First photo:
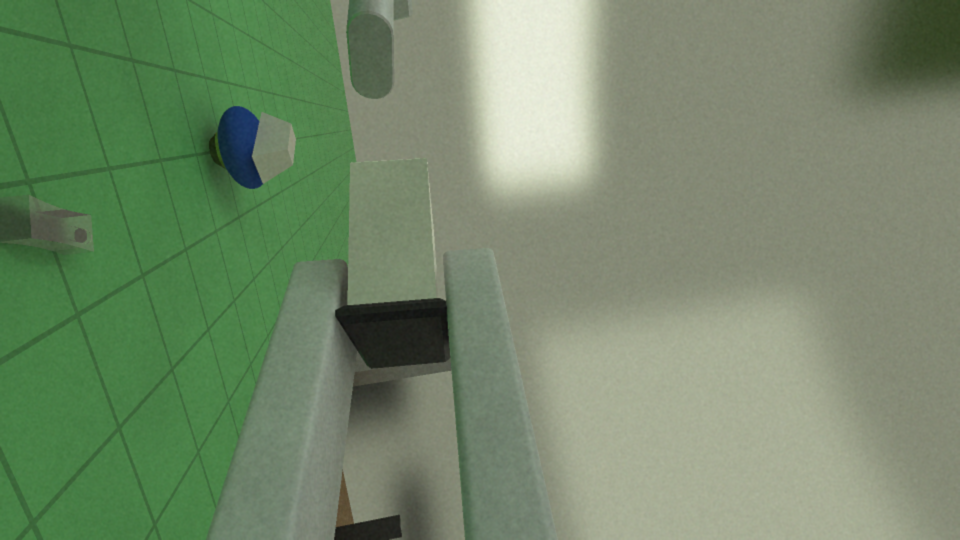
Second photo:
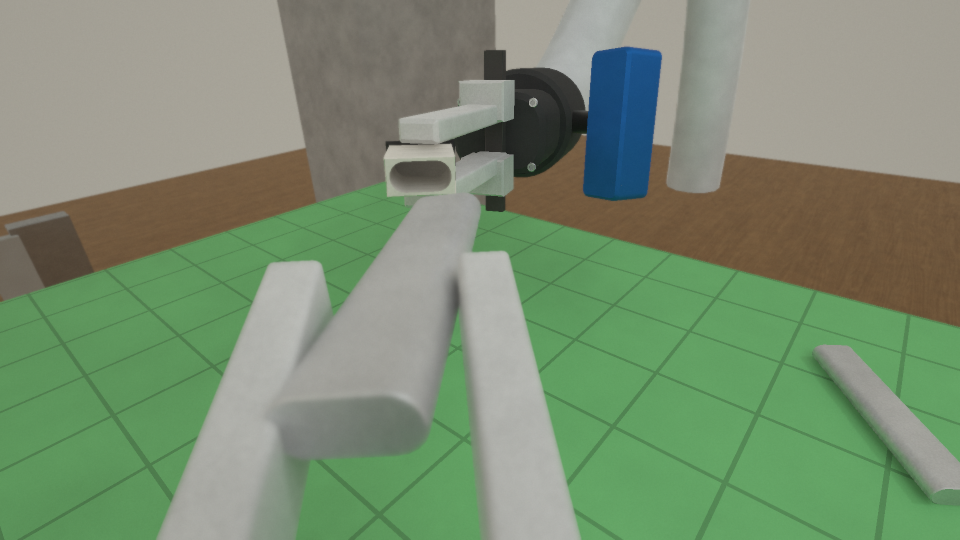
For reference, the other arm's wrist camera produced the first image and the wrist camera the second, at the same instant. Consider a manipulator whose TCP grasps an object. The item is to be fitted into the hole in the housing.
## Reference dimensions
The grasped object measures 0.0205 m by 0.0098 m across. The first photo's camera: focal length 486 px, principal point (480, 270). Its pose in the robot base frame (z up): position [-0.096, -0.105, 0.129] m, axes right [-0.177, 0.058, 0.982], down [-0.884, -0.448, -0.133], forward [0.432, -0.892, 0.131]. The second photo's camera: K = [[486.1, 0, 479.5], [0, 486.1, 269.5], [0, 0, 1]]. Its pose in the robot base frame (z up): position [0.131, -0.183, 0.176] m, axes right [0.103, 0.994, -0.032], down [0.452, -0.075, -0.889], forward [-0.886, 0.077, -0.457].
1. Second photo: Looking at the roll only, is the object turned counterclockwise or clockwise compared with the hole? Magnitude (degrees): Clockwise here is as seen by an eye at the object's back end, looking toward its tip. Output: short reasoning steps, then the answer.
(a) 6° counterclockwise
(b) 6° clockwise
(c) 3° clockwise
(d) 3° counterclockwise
Across its tip, its midline runs from (415, 213) to (479, 206)
Matched to the hole, that would run from (414, 210) to (479, 210)
So it's rolled about 6° counterclockwise
So: a

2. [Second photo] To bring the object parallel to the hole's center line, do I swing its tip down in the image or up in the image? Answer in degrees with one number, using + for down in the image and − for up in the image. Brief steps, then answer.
Tip at (446, 210)
50 mm back along its center line: (414, 279)
If it were straight, that would be at (456, 277)
The difference has a component of 1.5 px down in the image
At about 4.55 px/mm, that's 1.5 / 4.55 = 0.3 mm
Its back end leans asin(0.3 / 50) = 0° that way
So: 0

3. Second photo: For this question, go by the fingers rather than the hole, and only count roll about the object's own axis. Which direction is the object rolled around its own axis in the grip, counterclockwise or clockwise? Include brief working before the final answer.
Across its tip, its midline runs from (415, 213) to (479, 206)
Square in the fingers, that would run from (414, 210) to (479, 210)
So it's rolled about 6° counterclockwise
So: Counterclockwise

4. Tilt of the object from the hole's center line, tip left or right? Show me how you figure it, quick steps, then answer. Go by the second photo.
Tip at (446, 210)
50 mm back along its center line: (414, 279)
If it were straight, that would be at (456, 277)
The difference has a component of 41.8 px left
At about 4.99 px/mm, that's 41.8 / 4.99 = 8.4 mm
Its back end leans asin(8.4 / 50) = 10° that way, so its tip points right
So: Right

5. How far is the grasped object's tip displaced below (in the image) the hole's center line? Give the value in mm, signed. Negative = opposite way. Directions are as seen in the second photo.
+3.6

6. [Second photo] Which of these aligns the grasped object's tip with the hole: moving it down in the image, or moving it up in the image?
Up
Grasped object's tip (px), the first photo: (371, 59)
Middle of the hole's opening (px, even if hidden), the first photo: (396, 197)
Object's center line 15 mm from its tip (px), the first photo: (372, 24)
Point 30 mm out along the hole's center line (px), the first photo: (393, 90)
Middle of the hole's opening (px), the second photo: (420, 176)
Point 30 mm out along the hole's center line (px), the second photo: (419, 198)
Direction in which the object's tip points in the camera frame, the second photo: [0.07, -0.39, 0.92]
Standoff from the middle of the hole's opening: 31.4 mm
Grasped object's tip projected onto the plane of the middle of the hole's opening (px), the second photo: (443, 186)
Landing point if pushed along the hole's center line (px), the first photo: (372, 175)
